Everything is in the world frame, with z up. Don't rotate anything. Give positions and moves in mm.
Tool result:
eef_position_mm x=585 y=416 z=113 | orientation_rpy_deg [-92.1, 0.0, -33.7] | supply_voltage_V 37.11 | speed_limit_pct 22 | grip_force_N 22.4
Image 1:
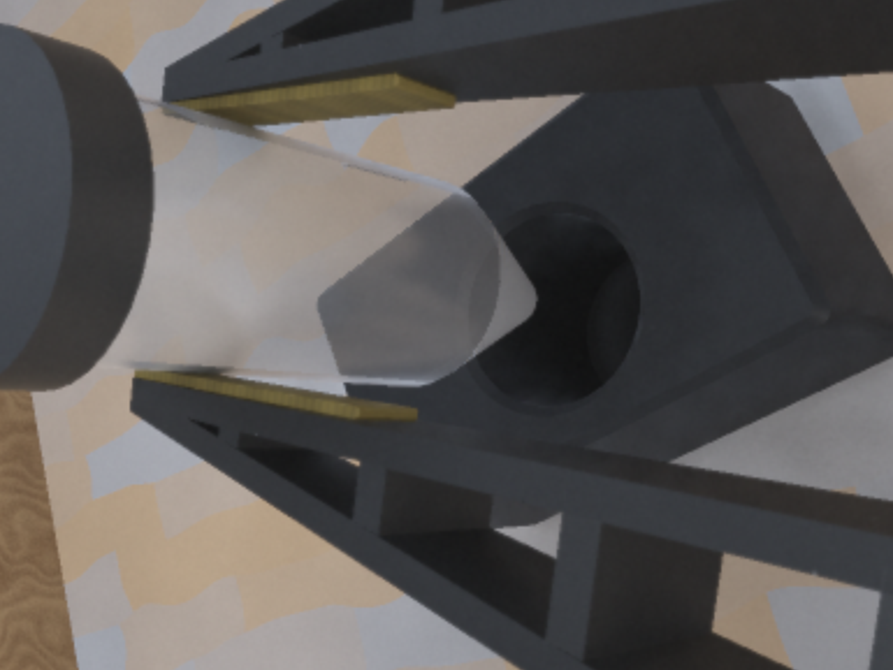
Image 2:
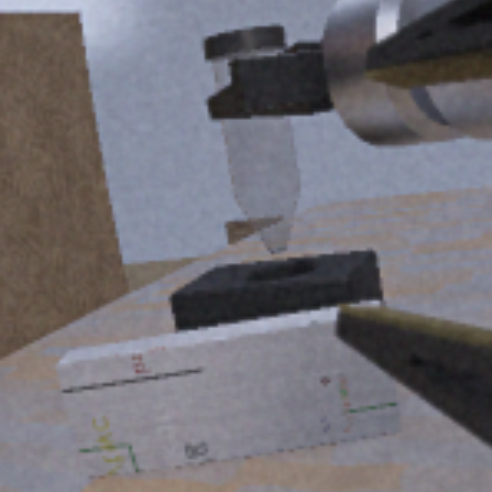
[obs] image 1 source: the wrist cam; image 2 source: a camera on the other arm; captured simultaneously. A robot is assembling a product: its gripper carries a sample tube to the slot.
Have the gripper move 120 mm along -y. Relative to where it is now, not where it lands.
x=0 y=-120 z=0
